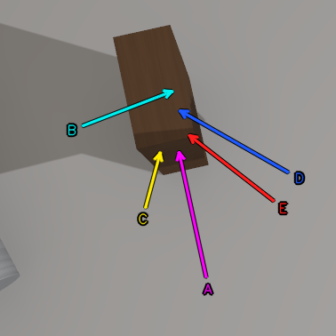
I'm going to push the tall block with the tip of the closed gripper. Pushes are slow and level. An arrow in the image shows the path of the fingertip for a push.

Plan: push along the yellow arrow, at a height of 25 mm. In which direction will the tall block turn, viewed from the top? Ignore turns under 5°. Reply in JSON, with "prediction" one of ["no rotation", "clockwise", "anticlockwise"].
{"prediction": "no rotation"}

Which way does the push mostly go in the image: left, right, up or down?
up

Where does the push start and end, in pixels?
From [145, 207] to [160, 153]
